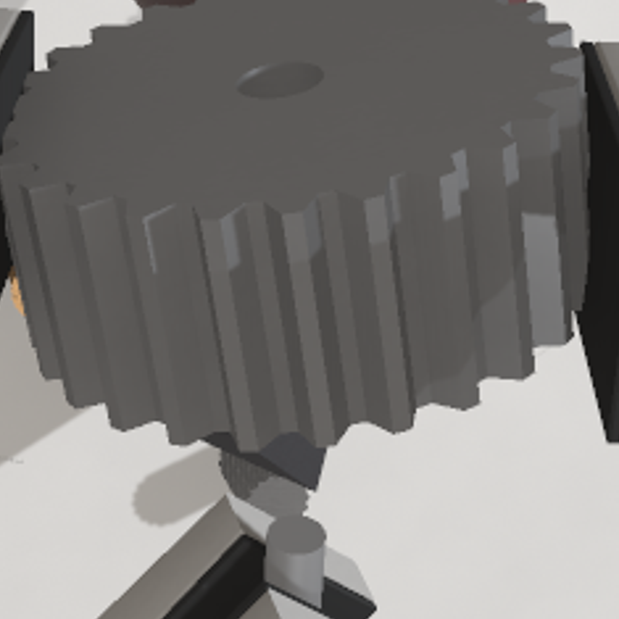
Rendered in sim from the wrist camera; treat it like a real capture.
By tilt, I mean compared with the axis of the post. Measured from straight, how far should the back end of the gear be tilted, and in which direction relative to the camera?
4.3°, toward the camera

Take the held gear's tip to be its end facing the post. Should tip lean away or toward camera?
away

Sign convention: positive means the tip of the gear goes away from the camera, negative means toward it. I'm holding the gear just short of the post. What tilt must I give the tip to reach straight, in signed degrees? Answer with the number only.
4.3

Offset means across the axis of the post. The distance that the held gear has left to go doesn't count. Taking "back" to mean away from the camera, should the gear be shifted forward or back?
back

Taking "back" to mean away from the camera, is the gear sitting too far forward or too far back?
too far forward

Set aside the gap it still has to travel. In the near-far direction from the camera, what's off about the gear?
It's too near the camera.

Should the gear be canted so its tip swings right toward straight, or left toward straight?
Left
